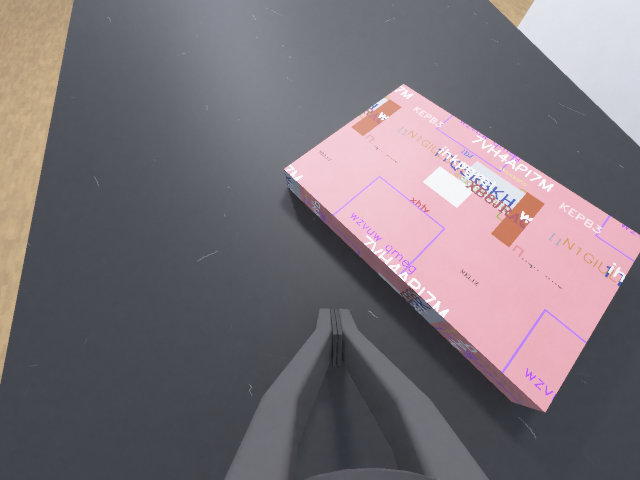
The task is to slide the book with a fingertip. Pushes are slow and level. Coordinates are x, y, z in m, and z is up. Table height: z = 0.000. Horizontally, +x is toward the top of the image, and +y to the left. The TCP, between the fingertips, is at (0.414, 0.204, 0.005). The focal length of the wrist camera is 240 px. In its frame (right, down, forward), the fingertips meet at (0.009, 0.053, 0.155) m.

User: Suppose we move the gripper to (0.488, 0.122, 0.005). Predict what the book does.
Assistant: It slides along with almost no turn.

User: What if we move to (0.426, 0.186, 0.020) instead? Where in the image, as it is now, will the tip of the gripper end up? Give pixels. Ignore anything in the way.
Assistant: (363, 298)
